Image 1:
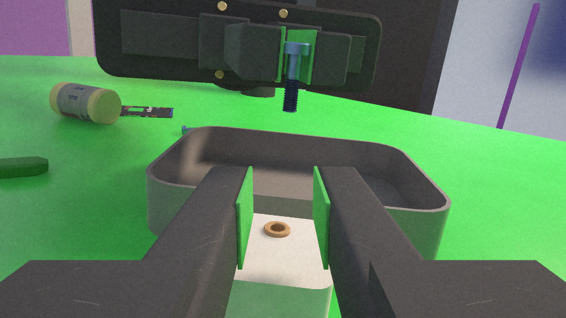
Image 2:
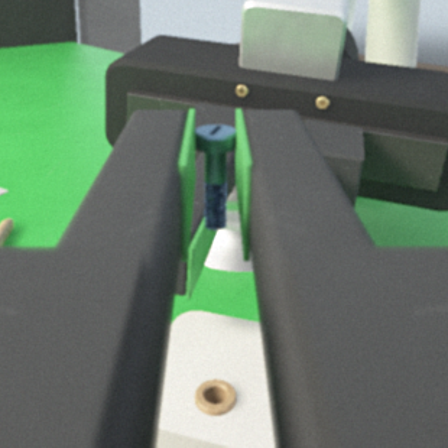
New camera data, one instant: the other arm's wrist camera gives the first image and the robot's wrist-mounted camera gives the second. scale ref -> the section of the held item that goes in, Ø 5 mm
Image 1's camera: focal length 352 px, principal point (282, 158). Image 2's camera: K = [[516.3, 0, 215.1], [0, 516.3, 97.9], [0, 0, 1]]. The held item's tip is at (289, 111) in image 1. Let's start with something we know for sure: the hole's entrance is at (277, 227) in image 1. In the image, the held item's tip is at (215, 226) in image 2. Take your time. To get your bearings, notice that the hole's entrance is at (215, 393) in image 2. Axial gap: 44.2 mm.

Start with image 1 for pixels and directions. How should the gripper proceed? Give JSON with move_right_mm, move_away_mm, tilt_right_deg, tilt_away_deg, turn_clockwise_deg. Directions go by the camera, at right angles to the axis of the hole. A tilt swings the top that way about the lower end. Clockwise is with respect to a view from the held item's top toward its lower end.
{"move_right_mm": 0.0, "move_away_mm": 0.0, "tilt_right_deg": 0, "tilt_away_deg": 0, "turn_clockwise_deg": 0}
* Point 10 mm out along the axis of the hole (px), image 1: (279, 203)
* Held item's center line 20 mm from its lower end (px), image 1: (295, 49)
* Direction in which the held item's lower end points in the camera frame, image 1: [-0.10, 0.94, 0.32]
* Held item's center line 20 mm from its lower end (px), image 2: (215, 139)
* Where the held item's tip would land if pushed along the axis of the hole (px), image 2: (215, 393)
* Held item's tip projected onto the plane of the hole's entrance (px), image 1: (277, 227)
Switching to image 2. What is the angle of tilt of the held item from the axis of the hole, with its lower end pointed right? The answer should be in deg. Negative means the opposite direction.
0
